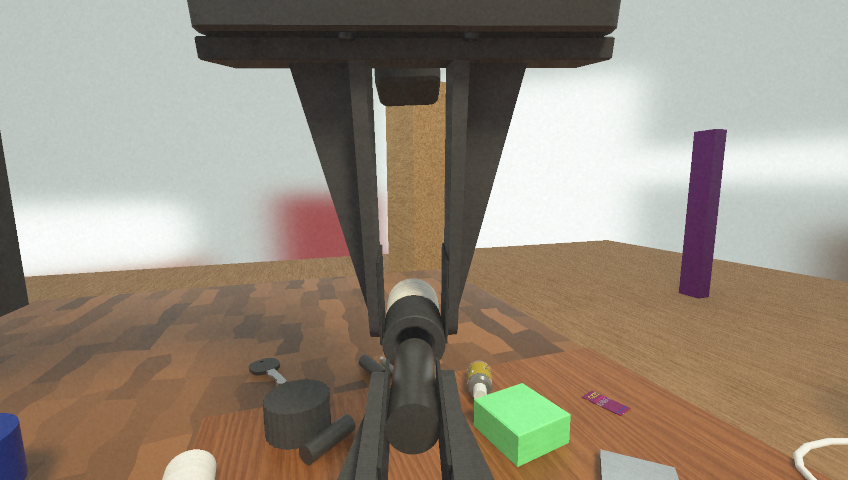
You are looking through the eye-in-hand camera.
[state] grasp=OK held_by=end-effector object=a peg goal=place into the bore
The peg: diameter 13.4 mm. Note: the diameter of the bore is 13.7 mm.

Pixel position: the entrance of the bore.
x=414, y=345

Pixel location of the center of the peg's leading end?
x=414, y=356

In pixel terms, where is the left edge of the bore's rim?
x=395, y=346

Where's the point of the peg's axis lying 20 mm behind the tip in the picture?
x=413, y=386

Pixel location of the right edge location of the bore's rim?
x=432, y=344

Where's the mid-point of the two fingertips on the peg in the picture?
x=413, y=383

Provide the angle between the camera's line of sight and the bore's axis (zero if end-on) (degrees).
29

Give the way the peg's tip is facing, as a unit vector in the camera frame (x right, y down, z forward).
[-0.02, -0.13, 0.99]

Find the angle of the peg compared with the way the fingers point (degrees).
13

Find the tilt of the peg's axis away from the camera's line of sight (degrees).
25

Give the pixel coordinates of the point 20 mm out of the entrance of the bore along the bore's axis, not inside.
x=415, y=377

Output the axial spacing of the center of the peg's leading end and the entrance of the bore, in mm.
8

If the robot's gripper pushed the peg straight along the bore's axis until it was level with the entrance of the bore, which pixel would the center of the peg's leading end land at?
x=414, y=345

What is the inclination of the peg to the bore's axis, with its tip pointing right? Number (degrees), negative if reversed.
1

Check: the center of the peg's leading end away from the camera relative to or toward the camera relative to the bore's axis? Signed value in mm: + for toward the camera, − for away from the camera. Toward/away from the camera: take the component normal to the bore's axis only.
0

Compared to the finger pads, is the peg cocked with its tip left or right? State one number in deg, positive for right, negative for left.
1

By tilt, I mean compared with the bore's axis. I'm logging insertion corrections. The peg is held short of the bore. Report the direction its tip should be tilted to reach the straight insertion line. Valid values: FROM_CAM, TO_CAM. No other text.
TO_CAM
